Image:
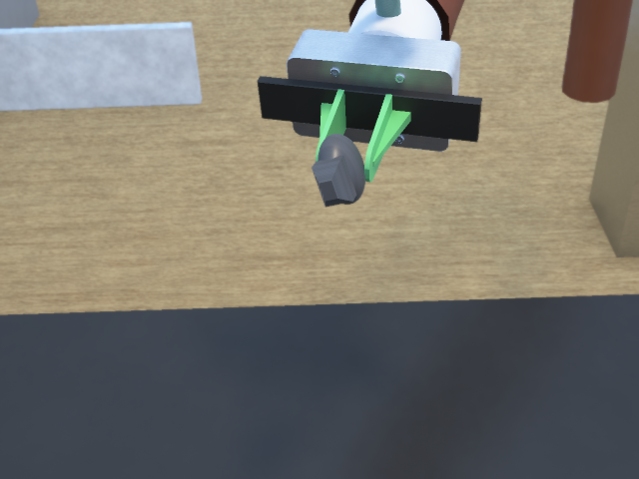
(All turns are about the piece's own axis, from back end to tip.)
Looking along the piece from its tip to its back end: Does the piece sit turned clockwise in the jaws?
no
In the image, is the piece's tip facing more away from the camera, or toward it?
toward
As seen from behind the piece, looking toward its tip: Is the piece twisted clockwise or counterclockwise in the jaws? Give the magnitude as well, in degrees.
clockwise, 20°
